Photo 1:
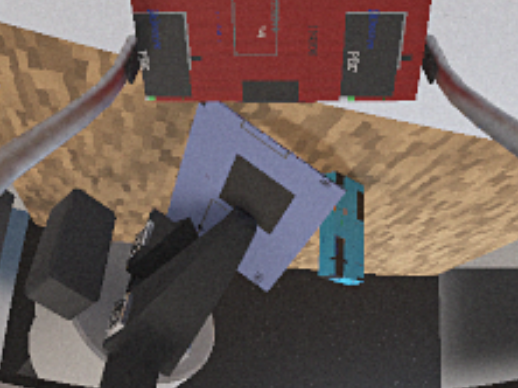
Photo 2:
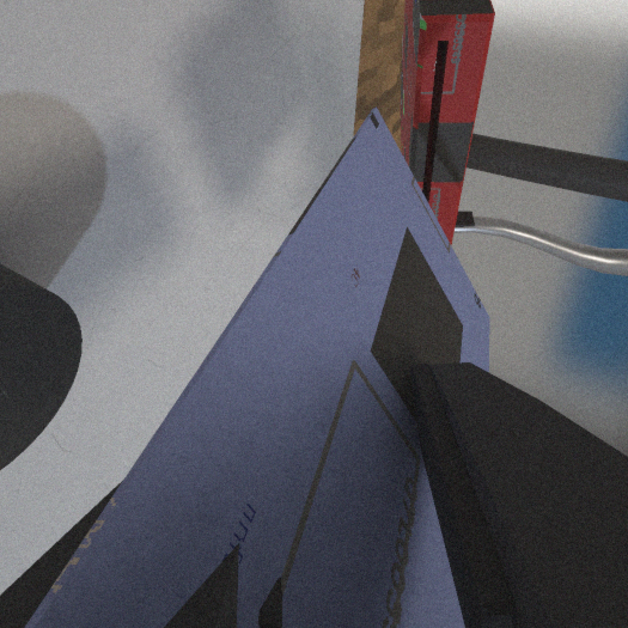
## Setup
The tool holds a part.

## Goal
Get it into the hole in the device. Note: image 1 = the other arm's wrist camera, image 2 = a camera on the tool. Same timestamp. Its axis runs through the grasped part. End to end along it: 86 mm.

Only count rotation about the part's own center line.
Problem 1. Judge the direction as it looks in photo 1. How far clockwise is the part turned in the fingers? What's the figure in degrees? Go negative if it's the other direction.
25.9

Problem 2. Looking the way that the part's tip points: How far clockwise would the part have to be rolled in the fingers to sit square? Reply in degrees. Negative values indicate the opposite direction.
25.9

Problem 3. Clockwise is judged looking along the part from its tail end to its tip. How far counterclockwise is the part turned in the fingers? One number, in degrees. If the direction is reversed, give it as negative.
25.9

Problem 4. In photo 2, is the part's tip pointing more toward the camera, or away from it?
away

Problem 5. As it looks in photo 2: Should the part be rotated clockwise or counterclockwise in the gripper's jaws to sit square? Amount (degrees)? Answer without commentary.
clockwise, 25.9°
